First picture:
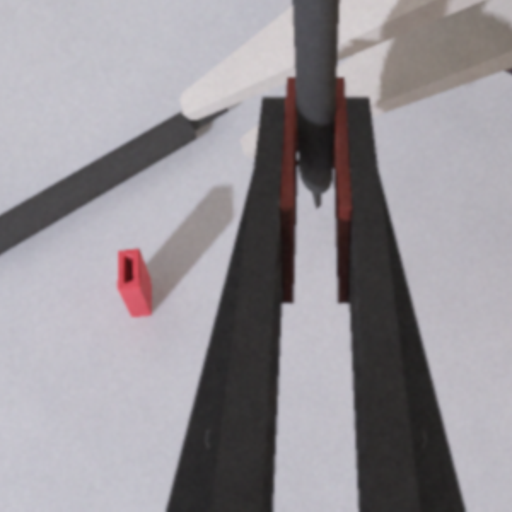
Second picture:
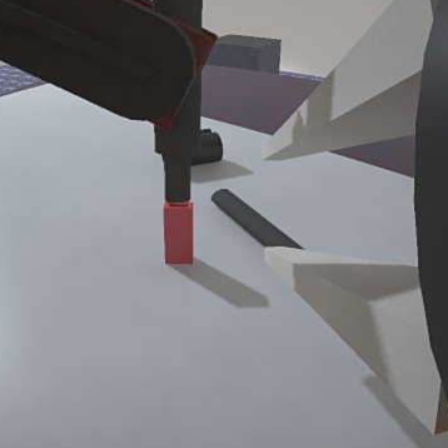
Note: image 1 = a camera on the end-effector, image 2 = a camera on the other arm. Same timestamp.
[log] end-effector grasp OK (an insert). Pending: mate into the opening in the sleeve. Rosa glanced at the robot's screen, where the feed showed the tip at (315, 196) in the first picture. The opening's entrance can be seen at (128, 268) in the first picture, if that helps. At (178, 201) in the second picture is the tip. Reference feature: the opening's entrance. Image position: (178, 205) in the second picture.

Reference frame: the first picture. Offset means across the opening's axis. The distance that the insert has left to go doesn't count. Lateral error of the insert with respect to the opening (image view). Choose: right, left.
Right
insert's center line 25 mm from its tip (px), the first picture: (315, 148)
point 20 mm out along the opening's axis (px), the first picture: (116, 239)
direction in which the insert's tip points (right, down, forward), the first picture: [0.00, 0.53, 0.85]
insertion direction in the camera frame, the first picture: [-0.05, 0.53, 0.85]
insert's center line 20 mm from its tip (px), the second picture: (177, 122)
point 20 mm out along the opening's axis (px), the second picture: (177, 154)
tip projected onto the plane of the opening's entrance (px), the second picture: (179, 287)
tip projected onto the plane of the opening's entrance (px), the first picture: (310, 239)
